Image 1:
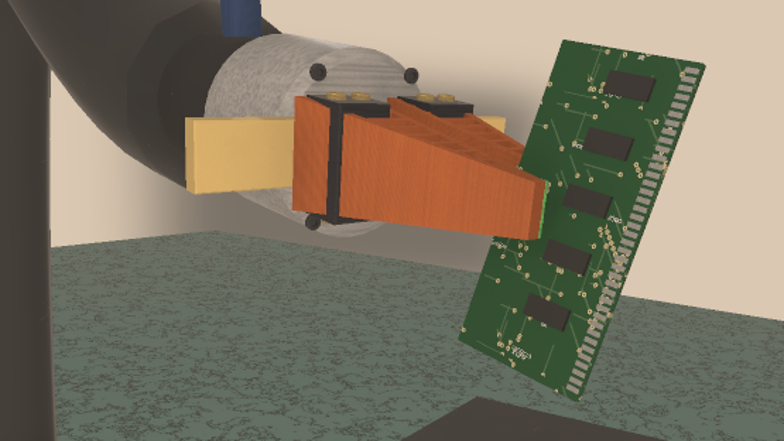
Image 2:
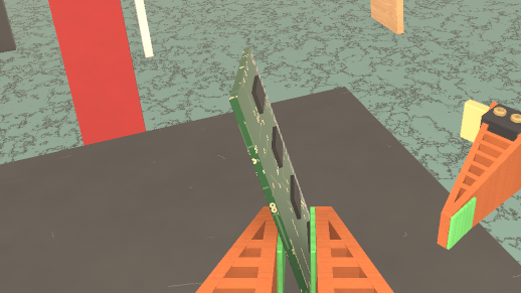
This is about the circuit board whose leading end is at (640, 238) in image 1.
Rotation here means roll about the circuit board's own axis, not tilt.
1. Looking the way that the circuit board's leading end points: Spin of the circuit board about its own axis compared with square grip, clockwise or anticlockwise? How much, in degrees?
anticlockwise, 18°
